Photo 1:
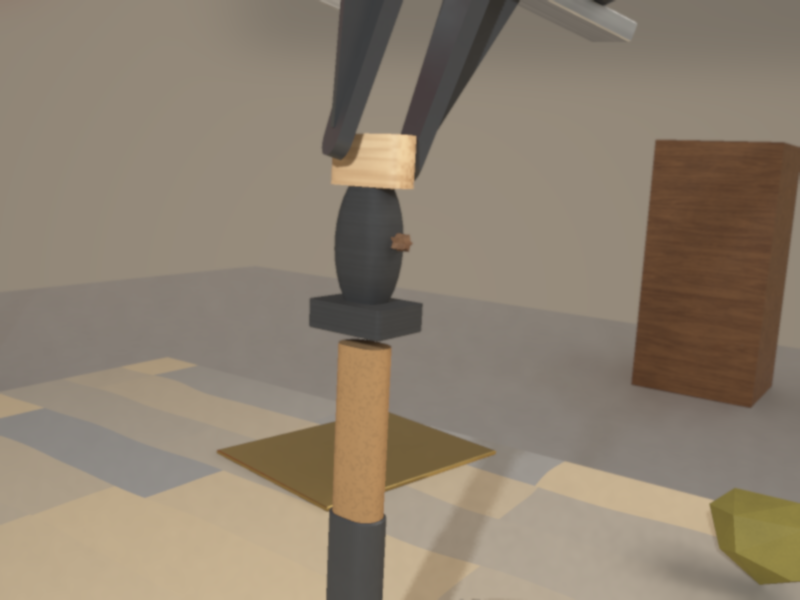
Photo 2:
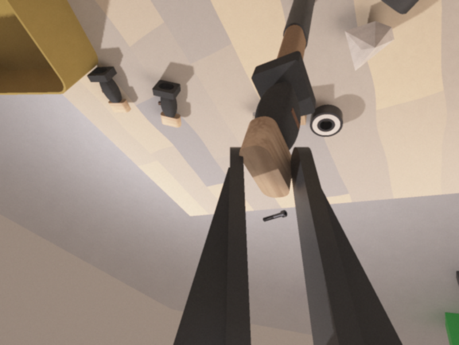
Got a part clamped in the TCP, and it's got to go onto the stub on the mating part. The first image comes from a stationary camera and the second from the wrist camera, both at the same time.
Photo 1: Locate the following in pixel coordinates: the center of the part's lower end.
x=365, y=329

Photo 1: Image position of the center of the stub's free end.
x=364, y=344

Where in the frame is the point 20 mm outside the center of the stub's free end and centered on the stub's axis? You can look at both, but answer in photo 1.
x=367, y=277

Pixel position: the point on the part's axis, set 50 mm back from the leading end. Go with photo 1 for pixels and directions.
x=372, y=159

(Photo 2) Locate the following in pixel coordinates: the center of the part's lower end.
x=285, y=84

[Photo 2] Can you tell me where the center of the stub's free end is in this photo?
x=284, y=84

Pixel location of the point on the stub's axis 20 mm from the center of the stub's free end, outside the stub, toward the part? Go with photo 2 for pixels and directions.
x=278, y=108

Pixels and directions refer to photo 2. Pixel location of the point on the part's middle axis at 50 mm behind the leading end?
x=268, y=159

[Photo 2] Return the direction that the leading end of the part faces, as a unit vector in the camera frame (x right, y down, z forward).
[0.26, -0.74, 0.62]

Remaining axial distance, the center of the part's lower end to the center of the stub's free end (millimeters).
4 mm

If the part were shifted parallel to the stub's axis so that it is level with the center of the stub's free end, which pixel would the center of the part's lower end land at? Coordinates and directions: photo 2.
x=287, y=80

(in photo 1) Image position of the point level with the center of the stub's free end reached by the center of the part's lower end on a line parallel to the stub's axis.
x=364, y=342

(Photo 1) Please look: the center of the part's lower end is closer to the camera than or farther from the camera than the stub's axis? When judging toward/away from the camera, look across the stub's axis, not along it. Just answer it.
Farther

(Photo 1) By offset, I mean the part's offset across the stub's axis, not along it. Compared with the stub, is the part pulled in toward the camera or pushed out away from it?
Pushed out

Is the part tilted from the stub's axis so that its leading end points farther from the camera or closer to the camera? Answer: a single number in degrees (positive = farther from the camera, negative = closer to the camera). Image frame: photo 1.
0

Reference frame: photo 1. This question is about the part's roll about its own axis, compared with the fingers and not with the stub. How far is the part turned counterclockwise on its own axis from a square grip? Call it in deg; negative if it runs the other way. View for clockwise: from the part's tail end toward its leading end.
29

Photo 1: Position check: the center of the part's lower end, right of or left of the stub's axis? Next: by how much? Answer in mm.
0 mm

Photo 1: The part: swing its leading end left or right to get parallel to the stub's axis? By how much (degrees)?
0°

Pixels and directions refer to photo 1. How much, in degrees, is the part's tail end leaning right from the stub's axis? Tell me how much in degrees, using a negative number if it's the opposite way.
0

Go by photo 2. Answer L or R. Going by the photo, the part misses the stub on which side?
R
